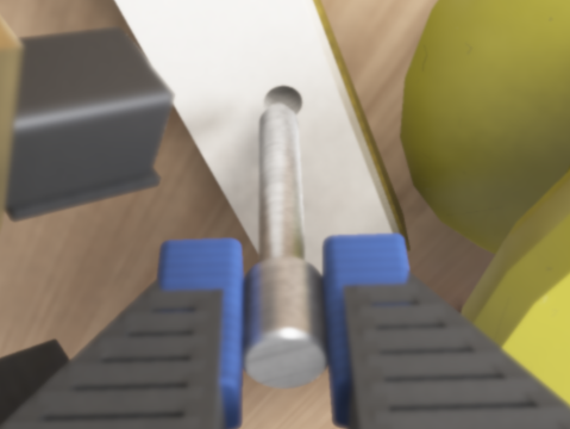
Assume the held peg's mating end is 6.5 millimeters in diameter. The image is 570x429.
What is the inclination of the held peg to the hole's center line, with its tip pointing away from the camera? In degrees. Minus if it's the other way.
1.0

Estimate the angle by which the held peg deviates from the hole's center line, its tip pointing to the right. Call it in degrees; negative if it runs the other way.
0.8

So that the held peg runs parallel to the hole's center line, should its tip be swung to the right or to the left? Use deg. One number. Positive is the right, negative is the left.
-0.8

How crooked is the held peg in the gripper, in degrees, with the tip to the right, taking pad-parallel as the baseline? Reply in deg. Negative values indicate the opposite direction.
0.0

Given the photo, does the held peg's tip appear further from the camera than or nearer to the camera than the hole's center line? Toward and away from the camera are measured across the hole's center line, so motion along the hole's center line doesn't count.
Nearer

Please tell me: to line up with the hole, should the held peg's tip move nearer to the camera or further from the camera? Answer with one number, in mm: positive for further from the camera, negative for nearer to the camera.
3.2
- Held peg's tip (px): [278, 110]
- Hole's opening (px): [282, 102]
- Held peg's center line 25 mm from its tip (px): [280, 202]
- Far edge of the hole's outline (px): [283, 119]
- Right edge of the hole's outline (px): [302, 101]
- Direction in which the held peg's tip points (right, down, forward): [-0.01, -0.75, 0.66]
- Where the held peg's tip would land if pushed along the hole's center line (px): [276, 87]
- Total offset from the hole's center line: 3.4 mm
